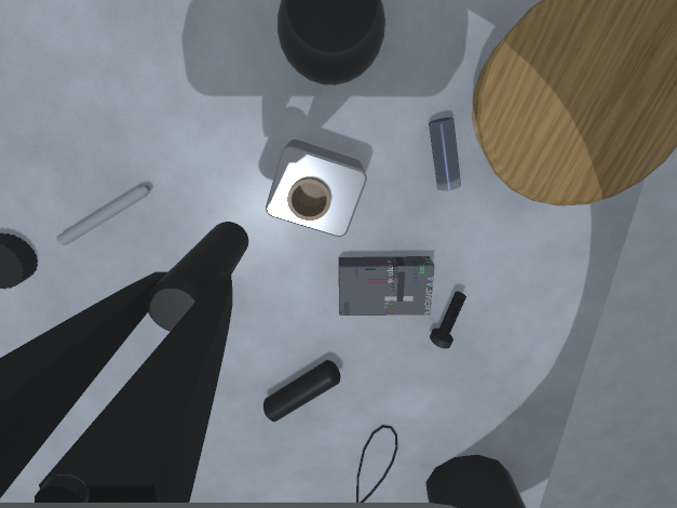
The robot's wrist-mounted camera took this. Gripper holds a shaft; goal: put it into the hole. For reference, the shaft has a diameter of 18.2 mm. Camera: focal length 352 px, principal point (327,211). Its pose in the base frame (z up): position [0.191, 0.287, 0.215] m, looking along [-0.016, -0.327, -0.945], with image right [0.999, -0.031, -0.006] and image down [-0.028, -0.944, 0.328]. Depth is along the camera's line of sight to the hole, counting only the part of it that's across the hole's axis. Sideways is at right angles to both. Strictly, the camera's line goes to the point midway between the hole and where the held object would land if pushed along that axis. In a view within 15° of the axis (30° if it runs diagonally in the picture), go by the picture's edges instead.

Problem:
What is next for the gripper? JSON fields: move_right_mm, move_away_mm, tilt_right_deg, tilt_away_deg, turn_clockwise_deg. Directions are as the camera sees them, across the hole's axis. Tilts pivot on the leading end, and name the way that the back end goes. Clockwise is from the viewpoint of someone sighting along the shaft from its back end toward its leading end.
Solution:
{"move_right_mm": 28.1, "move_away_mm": -23.9, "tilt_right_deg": 1, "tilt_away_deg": 4, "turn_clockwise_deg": 0}
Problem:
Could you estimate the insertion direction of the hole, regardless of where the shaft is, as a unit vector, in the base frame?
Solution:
[0.00, 0.00, -1.00]
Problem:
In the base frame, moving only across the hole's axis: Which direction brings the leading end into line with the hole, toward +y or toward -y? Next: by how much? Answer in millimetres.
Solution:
8.6 mm +y
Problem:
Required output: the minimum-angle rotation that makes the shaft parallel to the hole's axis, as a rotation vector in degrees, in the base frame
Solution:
[4, 0, 0]
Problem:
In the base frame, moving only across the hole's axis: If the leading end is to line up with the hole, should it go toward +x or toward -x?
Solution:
+x
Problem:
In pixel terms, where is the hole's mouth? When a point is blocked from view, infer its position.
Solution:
(309,200)
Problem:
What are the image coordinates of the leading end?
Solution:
(230,238)
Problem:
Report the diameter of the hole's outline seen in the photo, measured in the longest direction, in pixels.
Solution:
35
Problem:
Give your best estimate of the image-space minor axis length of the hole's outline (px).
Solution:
33
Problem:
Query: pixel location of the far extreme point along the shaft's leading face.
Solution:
(225,251)
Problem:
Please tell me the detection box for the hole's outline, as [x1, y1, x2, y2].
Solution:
[291, 183, 326, 216]
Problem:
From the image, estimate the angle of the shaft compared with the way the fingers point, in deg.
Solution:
0
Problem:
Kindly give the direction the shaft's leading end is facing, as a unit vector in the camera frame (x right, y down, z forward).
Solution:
[0.00, -0.26, 0.97]
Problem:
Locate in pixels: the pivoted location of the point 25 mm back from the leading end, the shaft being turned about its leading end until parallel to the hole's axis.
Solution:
(213,263)
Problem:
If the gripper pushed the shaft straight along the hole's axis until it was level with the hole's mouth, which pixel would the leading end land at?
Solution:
(244,217)
